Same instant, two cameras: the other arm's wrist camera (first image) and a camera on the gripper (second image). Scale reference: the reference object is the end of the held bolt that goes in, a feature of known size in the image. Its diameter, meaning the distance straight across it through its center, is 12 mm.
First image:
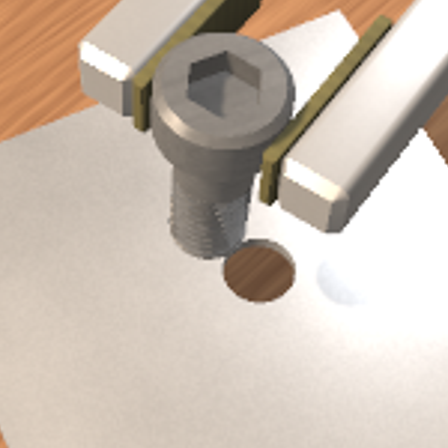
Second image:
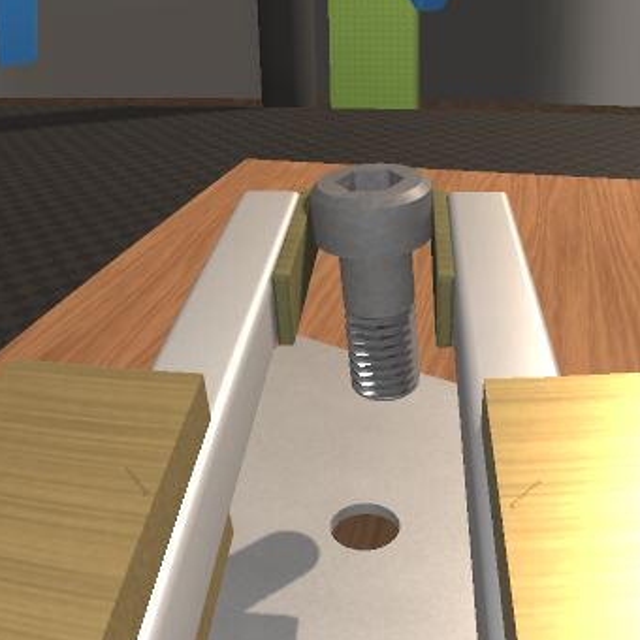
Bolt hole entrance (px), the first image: (259, 270)
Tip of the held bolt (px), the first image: (207, 226)
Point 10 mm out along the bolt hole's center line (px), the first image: (261, 240)
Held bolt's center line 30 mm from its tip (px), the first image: (220, 115)
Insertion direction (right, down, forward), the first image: [0.02, 0.51, 0.86]
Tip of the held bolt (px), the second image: (385, 382)
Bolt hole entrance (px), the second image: (364, 526)
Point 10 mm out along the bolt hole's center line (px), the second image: (362, 485)
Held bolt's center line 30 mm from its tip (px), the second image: (373, 223)
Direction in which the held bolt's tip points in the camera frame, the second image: [0.05, 0.95, 0.30]
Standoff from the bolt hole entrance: 24.9 mm
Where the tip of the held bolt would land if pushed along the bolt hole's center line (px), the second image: (388, 489)
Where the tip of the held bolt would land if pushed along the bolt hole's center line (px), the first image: (206, 302)
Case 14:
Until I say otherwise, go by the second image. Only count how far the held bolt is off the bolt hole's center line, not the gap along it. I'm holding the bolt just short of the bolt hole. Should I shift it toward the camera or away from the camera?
I should shift it toward the camera.
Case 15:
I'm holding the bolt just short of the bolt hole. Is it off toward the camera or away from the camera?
It's off away from the camera.
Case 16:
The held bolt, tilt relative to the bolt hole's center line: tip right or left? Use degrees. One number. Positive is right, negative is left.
+3
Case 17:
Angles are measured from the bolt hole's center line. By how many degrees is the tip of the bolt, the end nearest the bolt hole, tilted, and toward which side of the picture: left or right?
3° to the right
